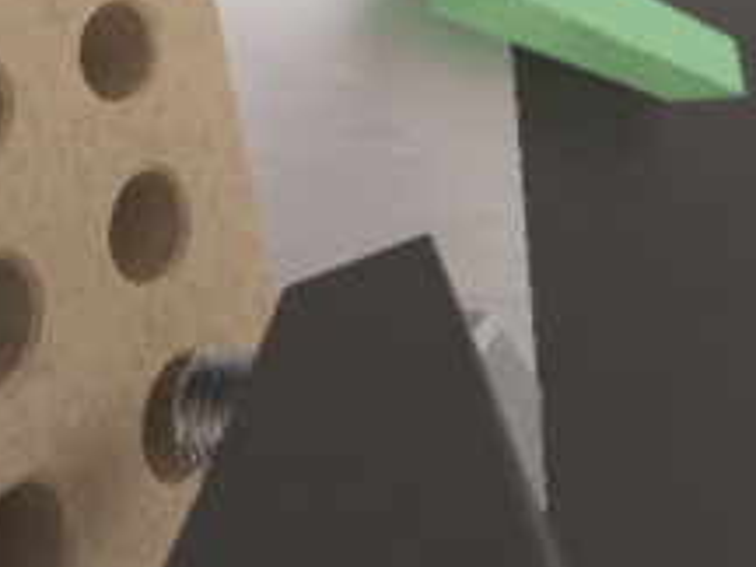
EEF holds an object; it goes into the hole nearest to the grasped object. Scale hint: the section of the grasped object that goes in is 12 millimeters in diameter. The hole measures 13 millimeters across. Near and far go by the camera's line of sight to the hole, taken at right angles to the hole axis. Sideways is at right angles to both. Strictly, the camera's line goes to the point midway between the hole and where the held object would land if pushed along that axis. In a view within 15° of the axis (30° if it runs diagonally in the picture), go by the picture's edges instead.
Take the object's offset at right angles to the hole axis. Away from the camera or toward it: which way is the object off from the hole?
toward

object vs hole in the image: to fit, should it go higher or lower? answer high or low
low
